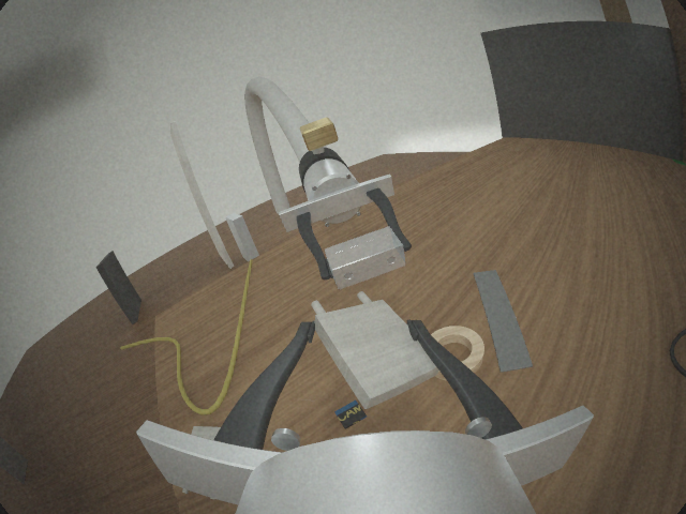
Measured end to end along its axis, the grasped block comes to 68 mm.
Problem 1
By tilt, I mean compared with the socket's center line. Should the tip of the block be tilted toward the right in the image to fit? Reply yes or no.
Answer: yes
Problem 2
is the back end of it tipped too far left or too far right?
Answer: right
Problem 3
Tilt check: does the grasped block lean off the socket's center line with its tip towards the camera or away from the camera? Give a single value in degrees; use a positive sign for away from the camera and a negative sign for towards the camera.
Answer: 1
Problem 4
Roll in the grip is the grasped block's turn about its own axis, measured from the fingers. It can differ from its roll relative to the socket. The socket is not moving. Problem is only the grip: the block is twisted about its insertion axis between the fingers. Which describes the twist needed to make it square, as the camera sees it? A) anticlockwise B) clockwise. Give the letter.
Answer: A
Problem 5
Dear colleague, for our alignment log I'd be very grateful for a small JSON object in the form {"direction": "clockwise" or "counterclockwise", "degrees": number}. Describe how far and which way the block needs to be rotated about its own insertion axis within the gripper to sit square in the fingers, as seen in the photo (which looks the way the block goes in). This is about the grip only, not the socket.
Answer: {"direction": "counterclockwise", "degrees": 10}
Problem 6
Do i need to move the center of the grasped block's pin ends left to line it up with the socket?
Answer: No
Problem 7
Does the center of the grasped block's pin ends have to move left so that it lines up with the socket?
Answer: No
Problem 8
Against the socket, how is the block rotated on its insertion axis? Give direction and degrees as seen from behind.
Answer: Clockwise 26°
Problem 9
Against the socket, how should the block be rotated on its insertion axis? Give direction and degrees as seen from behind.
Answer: Anticlockwise 26°
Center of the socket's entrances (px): (370, 268)
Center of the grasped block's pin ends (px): (338, 298)
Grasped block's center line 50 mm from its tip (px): (385, 358)
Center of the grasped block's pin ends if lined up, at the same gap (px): (379, 287)
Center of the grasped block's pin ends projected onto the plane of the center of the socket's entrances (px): (332, 277)
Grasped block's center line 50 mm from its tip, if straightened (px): (360, 371)
